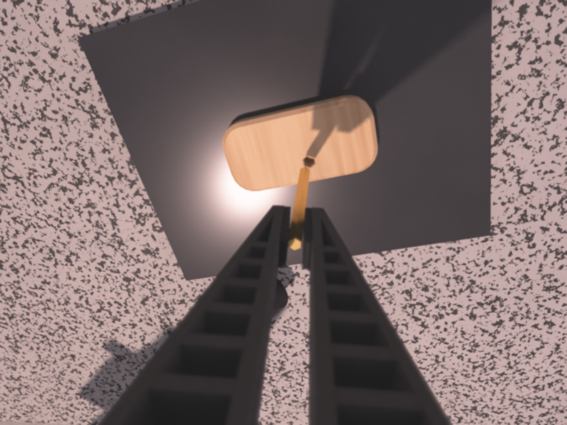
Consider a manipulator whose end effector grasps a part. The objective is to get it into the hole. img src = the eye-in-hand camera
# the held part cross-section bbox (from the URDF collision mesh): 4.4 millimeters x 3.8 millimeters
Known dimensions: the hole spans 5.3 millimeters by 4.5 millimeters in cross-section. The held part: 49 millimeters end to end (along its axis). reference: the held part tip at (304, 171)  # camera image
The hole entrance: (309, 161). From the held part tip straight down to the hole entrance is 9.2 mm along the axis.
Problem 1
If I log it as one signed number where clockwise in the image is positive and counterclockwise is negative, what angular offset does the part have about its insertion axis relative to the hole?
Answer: 16°

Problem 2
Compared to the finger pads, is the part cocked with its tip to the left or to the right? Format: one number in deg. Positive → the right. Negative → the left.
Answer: +2

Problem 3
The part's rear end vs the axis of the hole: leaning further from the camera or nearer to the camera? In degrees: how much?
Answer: further, 4°

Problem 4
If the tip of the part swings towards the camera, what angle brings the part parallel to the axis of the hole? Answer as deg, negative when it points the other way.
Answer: -4

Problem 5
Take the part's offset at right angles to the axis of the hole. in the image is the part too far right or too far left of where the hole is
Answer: too far left

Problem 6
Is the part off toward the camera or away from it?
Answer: away

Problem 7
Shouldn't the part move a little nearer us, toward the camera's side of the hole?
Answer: Yes

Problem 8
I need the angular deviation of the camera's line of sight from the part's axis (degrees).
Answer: 24°

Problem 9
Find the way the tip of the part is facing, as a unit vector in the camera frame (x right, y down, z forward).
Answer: [0.10, -0.51, 0.86]

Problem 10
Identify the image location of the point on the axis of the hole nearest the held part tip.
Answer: (308, 169)

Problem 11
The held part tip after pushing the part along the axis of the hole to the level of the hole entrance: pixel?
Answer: (305, 163)

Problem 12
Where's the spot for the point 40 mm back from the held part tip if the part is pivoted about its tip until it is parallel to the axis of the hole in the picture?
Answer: (298, 219)
